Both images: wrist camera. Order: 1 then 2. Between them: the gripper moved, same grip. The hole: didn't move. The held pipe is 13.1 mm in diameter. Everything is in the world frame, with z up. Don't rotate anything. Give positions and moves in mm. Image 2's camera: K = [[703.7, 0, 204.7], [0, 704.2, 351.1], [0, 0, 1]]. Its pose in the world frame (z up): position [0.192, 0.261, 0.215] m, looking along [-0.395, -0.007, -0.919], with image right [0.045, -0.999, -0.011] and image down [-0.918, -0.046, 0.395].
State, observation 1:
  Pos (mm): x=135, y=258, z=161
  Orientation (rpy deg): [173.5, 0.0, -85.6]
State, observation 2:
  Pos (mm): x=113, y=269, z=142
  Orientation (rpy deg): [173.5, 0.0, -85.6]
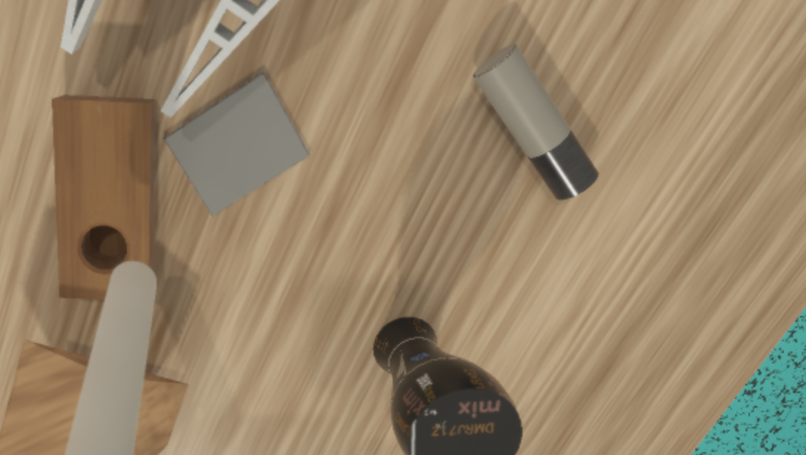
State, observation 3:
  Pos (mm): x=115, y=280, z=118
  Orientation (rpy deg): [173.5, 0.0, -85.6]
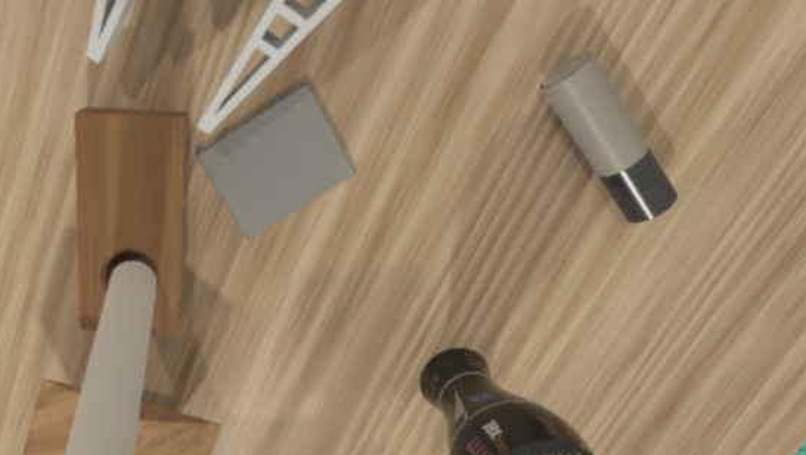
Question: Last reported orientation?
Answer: [173.5, 0.0, -85.6]
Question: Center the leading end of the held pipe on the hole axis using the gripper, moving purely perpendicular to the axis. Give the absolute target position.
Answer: x=115, y=282, z=118
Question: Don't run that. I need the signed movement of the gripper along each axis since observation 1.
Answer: x=-20, y=22, z=-43
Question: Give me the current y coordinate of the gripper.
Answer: 280 mm
